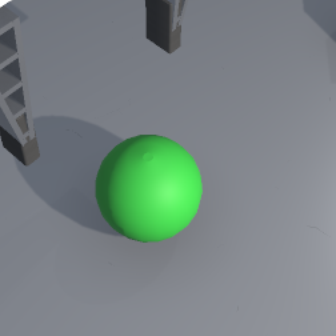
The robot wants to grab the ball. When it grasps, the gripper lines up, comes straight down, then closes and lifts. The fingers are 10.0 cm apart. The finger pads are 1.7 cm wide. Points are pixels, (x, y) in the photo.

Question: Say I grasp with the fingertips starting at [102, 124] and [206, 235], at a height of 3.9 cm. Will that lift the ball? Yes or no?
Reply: Yes
